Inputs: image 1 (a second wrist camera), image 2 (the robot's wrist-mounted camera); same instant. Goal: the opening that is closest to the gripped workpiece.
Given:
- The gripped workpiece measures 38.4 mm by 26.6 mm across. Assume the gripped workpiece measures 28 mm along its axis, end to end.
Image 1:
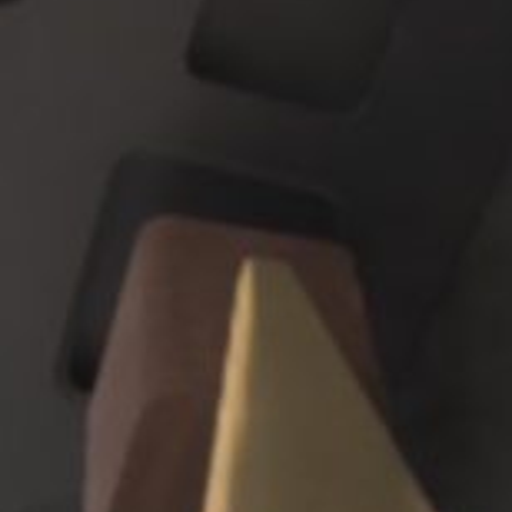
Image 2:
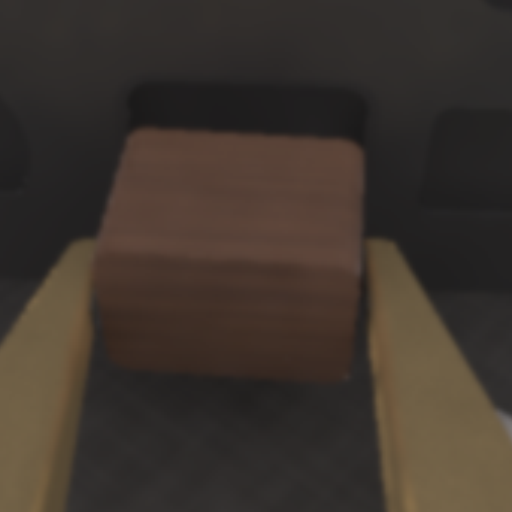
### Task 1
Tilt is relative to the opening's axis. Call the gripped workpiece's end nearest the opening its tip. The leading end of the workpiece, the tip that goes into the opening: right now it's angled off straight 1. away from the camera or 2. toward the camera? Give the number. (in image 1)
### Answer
2
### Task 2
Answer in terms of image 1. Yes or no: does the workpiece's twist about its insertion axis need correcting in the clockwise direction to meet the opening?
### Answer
Yes
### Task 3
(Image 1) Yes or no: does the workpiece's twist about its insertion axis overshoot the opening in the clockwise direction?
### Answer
No
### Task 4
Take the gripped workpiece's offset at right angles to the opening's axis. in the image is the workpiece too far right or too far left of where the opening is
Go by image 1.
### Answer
too far right
